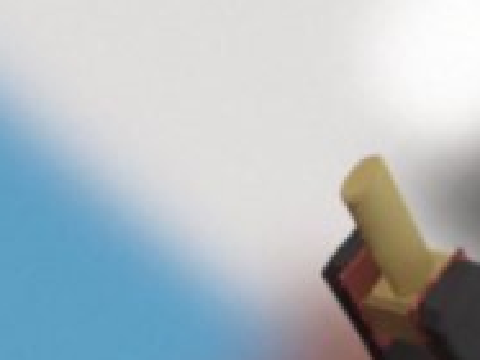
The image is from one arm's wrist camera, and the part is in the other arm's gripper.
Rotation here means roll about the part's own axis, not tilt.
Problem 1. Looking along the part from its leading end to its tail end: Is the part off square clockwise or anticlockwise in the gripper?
anticlockwise
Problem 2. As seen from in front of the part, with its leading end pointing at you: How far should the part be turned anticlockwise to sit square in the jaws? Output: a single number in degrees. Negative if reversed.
-9
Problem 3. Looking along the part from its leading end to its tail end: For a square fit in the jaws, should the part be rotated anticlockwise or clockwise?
clockwise
